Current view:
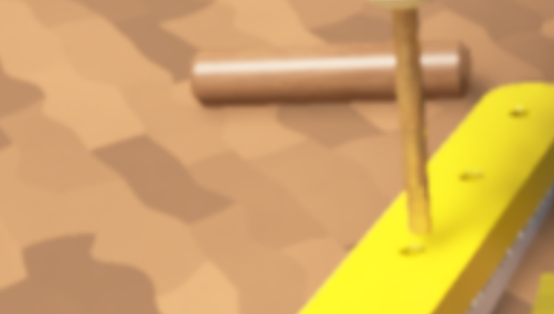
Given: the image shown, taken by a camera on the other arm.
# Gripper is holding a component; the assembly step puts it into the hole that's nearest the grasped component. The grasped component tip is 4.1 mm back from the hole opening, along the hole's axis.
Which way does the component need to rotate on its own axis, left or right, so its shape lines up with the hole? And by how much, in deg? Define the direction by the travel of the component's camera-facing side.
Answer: Can't tell exactly from this view: probably between 53° left and 0°. I'd look again from closer, or from another side.
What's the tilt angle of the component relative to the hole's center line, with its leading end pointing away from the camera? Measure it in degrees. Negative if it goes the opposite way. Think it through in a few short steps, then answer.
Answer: Leading end at (420, 231)
30 mm back along its center line: (409, 76)
If it were straight, that would be at (409, 76)
The difference has a component of 0.0 px farther from the camera
At about 2.05 px/mm, that's 0.0 / 2.05 = 0.0 mm
Its back end leans asin(0.0 / 30) = 0° that way
Answer: 0
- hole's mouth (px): (411, 251)
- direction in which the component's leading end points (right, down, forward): [0.07, 0.88, 0.48]
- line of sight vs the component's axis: 64°
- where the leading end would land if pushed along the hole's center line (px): (421, 252)
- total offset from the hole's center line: 2.0 mm
